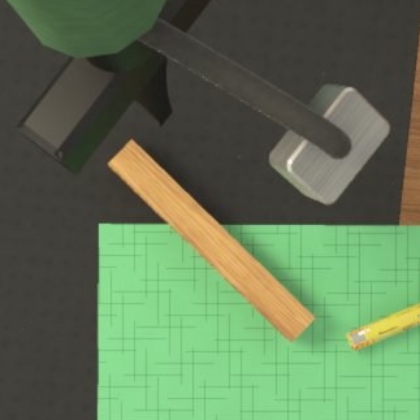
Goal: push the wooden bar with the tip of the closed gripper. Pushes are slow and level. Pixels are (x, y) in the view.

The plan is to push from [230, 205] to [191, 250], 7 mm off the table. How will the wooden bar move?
It slides, and turns counterclockwise by about 20° (seen from above).
